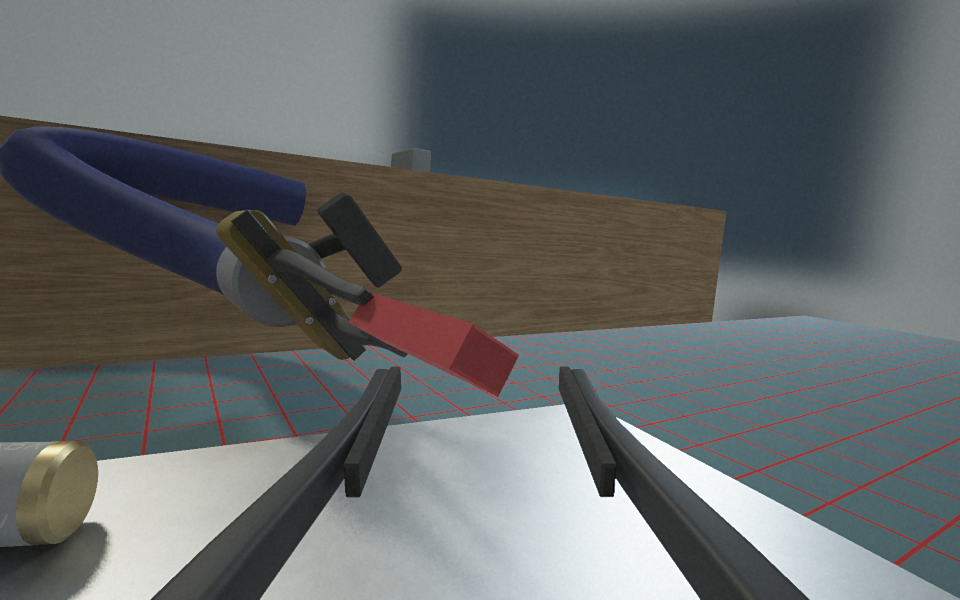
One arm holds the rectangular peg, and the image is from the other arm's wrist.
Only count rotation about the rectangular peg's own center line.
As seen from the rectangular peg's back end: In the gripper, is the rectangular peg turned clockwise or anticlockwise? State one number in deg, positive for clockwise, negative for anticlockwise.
19
